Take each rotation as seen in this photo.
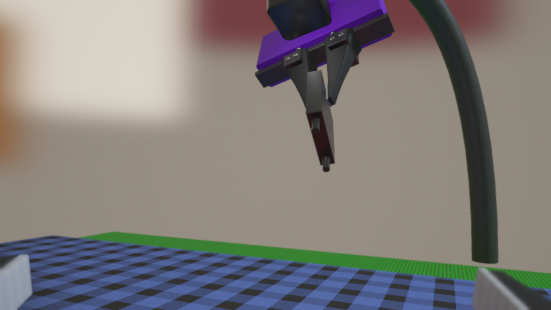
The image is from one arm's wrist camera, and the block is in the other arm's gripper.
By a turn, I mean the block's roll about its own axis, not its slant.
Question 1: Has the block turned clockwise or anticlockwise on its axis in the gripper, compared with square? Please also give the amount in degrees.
Clockwise, 14 degrees
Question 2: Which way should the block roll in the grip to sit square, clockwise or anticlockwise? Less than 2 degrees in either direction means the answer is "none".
Anticlockwise
